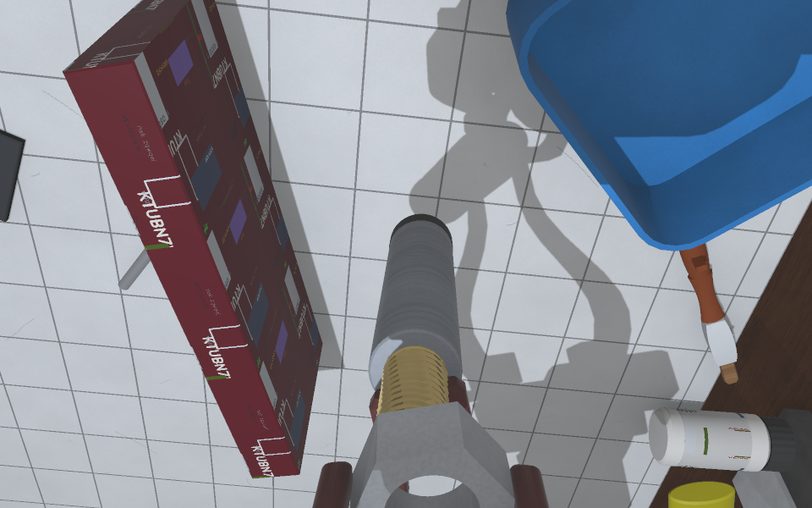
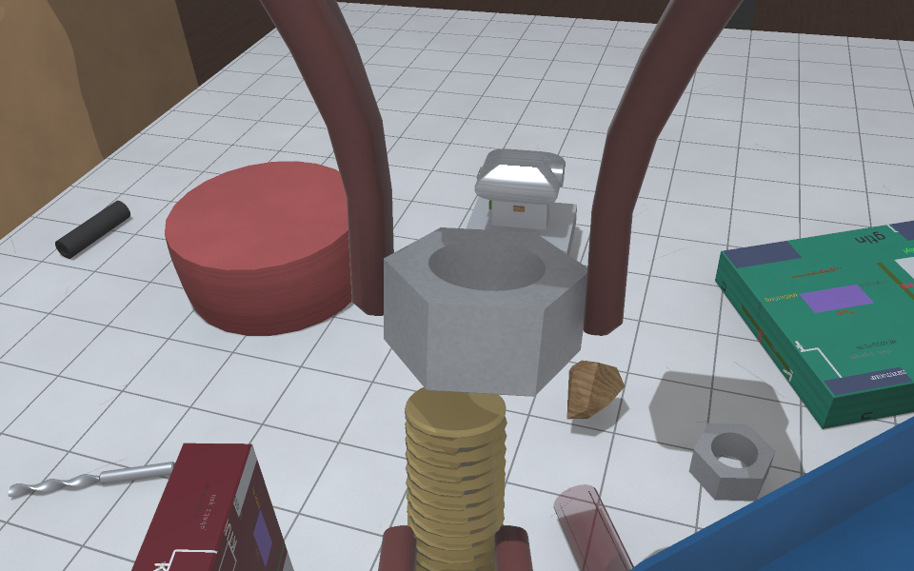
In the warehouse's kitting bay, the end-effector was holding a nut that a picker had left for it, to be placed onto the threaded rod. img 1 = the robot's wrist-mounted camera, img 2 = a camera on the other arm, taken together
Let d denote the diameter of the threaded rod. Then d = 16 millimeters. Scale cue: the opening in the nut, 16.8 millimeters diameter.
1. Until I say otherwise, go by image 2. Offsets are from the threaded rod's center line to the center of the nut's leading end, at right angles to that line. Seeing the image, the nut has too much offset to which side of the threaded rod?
The right
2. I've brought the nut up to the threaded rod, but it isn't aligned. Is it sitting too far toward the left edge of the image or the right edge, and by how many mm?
The right edge, 3.9 mm
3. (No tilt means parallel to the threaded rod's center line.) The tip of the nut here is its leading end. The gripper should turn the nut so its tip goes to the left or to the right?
So the tip goes to the right.
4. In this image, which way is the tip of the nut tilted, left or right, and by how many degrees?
Left, 2 degrees
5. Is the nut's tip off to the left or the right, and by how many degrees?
The left, 2°
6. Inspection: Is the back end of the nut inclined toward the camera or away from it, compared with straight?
The back end is inclined 4° toward the camera.
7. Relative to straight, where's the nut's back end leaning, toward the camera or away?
It's leaning toward the camera.
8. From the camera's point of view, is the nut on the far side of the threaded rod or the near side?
The far side
